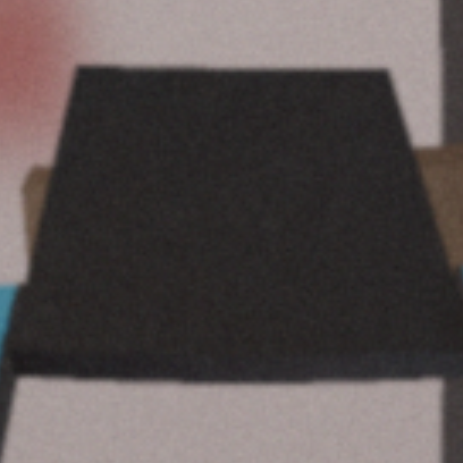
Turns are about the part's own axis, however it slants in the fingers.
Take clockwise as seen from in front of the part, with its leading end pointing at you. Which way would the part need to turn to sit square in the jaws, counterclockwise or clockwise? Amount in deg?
clockwise, 3 degrees
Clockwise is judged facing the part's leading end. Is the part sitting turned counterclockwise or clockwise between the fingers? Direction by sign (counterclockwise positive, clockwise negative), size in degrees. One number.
3
